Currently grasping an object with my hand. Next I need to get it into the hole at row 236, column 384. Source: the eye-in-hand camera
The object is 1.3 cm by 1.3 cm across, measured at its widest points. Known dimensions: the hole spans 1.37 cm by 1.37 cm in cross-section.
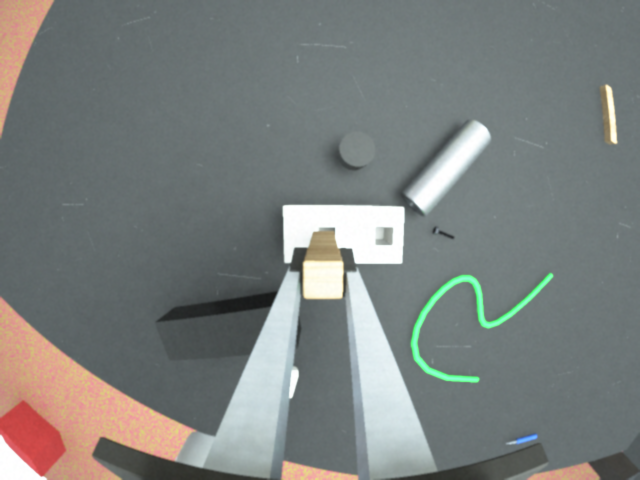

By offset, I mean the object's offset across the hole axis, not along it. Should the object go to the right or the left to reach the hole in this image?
The right

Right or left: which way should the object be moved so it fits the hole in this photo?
right
